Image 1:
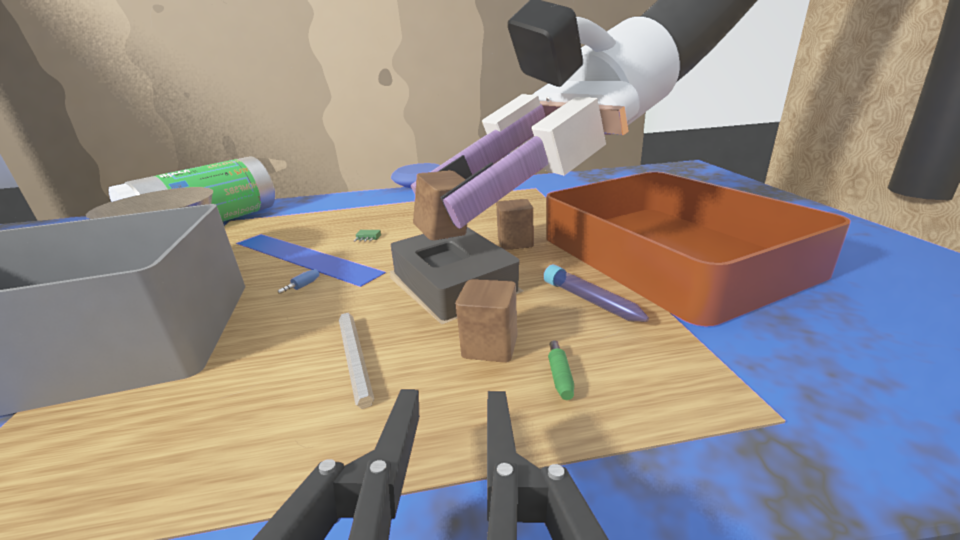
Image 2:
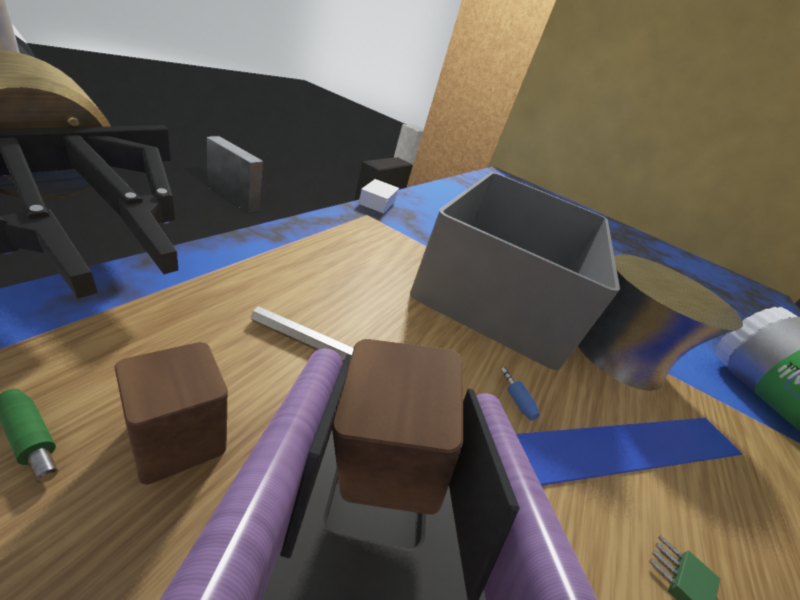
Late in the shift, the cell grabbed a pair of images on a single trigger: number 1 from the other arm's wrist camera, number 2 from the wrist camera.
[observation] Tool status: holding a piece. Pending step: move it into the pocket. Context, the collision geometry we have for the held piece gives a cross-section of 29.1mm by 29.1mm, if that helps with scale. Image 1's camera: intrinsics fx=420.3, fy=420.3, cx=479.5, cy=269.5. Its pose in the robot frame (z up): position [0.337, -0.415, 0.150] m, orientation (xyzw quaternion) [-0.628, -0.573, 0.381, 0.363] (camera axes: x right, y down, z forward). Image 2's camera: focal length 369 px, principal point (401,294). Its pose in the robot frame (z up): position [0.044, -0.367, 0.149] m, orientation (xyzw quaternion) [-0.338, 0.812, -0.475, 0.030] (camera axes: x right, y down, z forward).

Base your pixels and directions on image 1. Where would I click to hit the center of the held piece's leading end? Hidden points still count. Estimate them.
(439,228)

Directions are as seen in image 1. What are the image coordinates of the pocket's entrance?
(442,253)

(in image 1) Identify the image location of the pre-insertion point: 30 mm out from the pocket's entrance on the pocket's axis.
(440,214)

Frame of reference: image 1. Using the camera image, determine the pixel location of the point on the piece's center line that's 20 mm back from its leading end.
(442,202)

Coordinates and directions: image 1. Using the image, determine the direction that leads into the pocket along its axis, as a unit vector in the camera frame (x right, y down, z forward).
[0.02, 0.86, 0.51]

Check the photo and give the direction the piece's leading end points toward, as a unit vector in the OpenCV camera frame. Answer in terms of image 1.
[-0.15, 0.83, 0.53]

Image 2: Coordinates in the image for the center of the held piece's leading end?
(395,457)

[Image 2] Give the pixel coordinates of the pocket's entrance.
(380,490)

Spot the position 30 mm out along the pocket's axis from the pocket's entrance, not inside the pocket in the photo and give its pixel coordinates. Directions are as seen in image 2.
(397,436)

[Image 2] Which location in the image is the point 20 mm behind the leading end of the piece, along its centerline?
(399,422)

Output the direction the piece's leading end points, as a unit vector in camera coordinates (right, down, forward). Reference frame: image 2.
[-0.06, 0.76, 0.65]

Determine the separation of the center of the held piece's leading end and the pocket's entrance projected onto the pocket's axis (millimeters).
19.1 mm

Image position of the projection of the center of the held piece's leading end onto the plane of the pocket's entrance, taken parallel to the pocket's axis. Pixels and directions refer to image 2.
(385,490)

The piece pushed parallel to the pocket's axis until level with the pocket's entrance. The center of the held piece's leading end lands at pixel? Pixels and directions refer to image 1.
(441,252)

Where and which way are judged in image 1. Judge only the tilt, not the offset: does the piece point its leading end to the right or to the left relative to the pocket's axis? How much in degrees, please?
left, 10°

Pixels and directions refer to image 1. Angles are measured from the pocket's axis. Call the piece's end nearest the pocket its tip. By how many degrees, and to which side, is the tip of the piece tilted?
10° to the left

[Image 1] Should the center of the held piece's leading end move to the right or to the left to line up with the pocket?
right

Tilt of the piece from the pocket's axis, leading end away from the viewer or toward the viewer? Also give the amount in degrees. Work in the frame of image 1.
away, 3°

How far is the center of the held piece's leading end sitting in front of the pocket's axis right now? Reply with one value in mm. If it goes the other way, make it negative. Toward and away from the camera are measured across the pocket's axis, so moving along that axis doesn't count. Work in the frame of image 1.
-1.3

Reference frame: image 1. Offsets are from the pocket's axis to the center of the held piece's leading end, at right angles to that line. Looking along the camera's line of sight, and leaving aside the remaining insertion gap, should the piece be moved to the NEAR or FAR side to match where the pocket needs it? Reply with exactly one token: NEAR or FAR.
NEAR

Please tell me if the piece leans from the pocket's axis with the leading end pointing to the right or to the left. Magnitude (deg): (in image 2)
right, 6°

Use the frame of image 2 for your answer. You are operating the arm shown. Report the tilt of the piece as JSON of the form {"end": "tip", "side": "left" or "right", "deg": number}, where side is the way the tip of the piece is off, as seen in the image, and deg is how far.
{"end": "tip", "side": "right", "deg": 6}
